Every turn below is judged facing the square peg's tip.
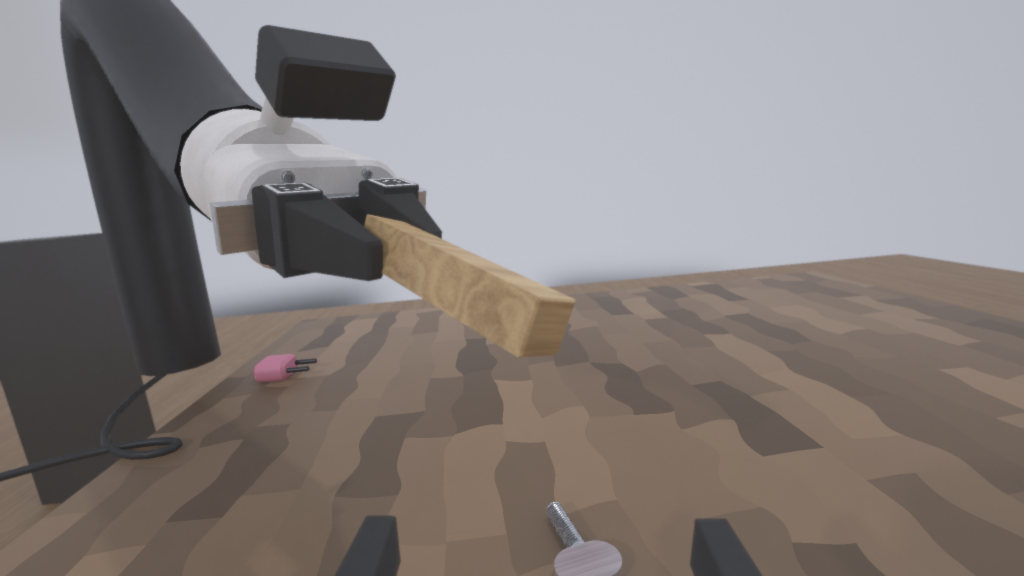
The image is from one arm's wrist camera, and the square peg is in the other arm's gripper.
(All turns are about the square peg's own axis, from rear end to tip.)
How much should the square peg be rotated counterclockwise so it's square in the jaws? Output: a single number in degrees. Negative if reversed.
17
